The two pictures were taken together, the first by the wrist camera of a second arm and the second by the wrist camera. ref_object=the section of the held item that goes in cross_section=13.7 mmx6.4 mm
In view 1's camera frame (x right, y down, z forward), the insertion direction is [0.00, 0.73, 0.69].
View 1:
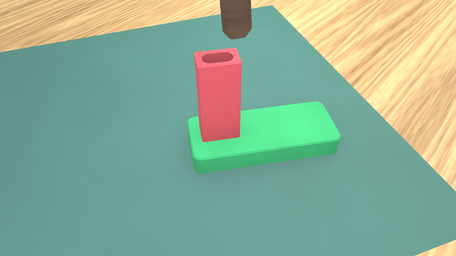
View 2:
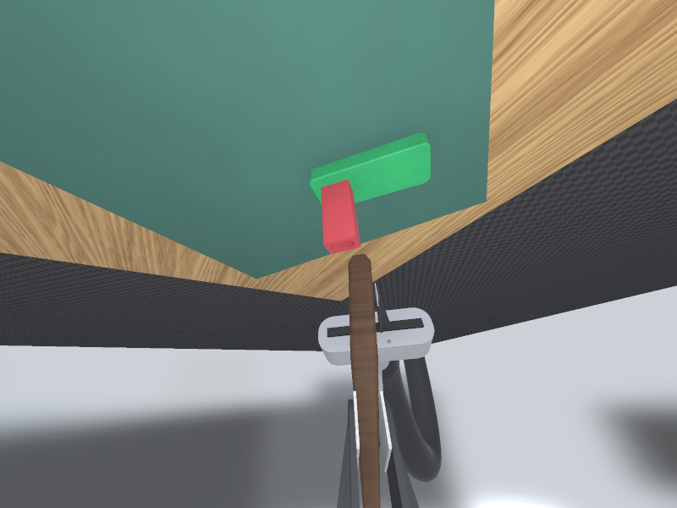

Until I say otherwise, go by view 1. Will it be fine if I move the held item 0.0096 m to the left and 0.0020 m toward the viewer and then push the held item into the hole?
Not yet. Tilt the held item's back end 4° to the right, pivoting on its leading end. Then make that move, and slide it straight in.

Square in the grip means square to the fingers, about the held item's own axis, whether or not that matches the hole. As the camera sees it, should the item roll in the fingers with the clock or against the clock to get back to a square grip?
with the clock

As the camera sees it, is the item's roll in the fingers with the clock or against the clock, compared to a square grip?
against the clock
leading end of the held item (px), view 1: [237, 36]
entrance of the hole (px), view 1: [217, 57]
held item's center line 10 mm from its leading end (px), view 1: [236, 16]
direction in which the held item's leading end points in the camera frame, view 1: [0.07, 0.71, 0.70]
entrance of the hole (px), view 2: [342, 245]
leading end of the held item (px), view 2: [359, 256]
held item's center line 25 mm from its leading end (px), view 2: [361, 295]
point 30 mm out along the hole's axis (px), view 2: [346, 289]
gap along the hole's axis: 0.0103 m
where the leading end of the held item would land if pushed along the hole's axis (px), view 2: [357, 241]
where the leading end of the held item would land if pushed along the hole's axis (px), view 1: [237, 55]
